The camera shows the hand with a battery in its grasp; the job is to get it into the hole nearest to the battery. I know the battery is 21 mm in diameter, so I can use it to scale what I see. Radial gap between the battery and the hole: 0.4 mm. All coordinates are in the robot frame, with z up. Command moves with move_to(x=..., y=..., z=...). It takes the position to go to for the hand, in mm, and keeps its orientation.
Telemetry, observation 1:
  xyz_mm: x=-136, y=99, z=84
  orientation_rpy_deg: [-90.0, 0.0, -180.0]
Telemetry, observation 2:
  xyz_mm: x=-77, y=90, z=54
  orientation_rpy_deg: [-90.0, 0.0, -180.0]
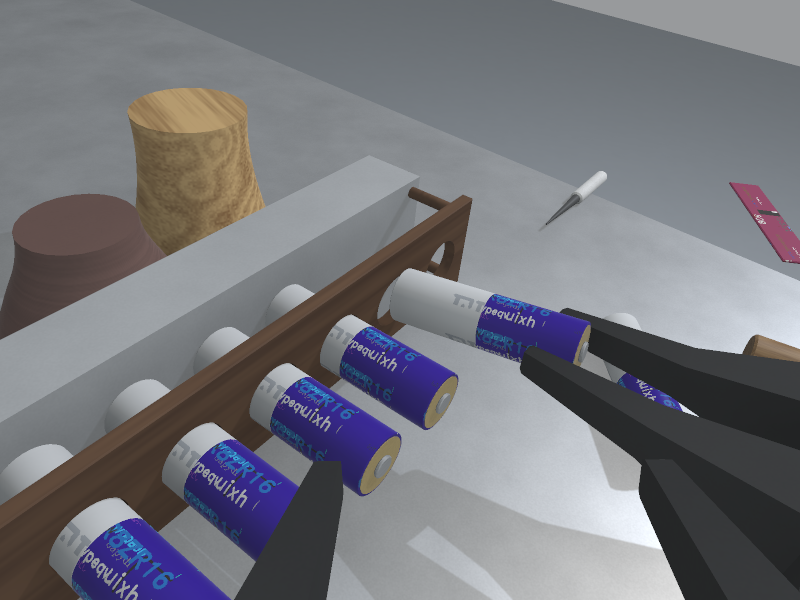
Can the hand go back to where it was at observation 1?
move_to(x=-136, y=99, z=84)
